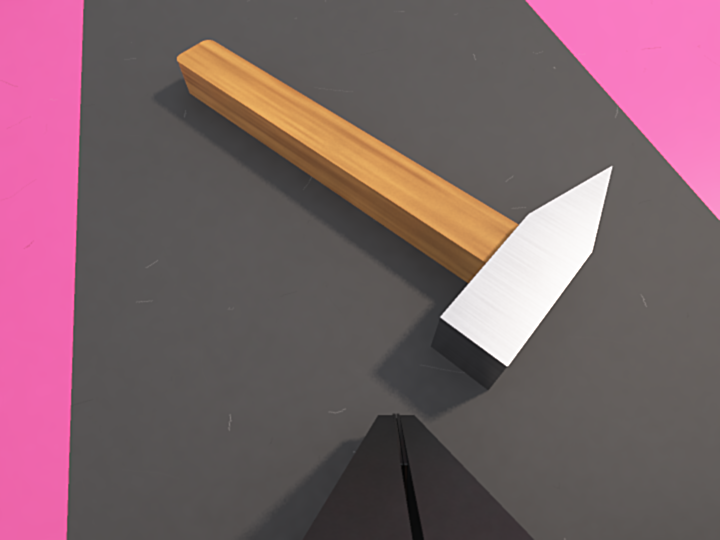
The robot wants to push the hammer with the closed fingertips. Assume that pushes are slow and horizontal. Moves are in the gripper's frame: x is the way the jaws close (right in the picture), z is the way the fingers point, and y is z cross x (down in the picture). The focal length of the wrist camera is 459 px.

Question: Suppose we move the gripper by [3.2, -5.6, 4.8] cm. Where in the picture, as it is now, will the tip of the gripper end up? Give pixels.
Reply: [467, 250]

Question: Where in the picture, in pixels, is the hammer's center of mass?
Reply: [498, 261]

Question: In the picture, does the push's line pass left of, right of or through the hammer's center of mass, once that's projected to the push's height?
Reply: Left of it

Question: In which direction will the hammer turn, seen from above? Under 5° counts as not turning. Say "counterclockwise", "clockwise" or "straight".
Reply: clockwise
